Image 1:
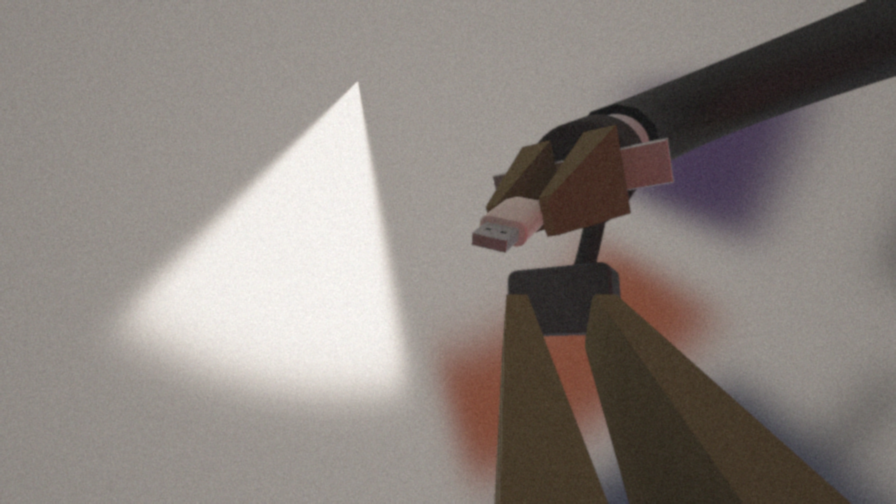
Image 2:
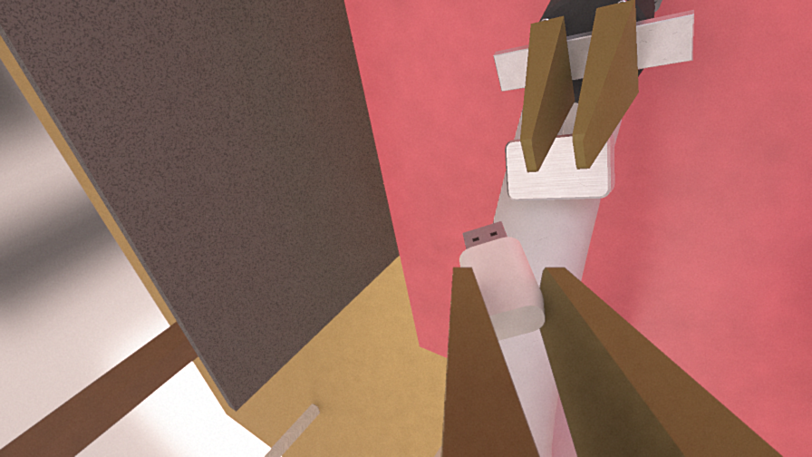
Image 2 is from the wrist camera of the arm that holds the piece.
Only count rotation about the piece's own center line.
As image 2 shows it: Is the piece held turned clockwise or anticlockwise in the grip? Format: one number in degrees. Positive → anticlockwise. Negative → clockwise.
20
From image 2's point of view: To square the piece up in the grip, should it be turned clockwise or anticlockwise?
Clockwise
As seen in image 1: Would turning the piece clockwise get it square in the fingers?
No
